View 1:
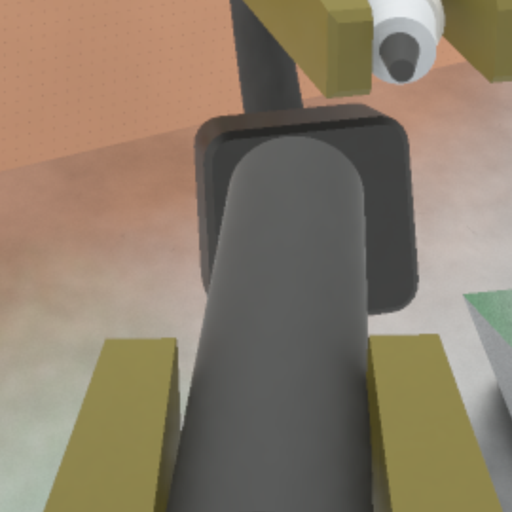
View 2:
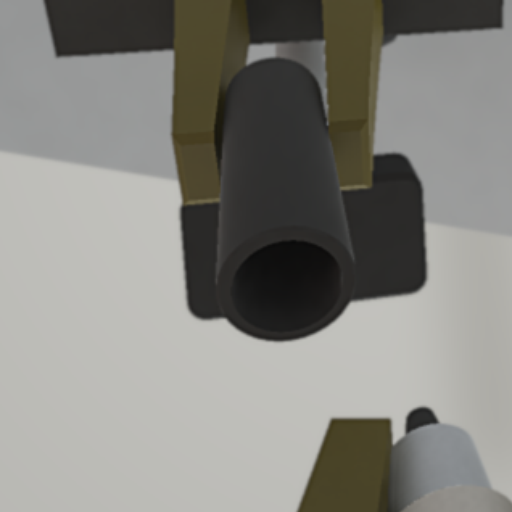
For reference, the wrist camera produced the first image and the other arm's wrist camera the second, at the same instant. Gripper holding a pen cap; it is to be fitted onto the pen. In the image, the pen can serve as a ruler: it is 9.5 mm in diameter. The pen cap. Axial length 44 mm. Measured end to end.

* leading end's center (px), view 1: (296, 194)
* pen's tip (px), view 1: (401, 70)
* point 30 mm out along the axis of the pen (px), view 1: (420, 234)
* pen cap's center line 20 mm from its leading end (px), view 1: (285, 329)
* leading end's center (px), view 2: (287, 287)
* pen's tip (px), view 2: (420, 418)
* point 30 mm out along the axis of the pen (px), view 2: (376, 239)
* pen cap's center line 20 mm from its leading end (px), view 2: (280, 185)
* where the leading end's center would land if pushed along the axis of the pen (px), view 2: (293, 367)
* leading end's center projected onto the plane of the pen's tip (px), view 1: (300, 137)

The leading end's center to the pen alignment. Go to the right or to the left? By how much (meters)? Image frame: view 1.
right, 0.011 m

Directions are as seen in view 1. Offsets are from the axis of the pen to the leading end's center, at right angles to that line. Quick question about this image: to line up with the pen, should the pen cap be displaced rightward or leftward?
It should be displaced rightward.

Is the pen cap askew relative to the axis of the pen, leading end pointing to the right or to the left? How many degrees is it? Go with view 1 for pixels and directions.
0°

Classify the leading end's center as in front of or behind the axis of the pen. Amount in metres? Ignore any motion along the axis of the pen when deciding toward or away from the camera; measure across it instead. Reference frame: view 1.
behind, 0.008 m

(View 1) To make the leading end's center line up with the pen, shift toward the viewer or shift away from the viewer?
toward

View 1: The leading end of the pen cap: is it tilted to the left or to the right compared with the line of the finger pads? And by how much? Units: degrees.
right, 4°
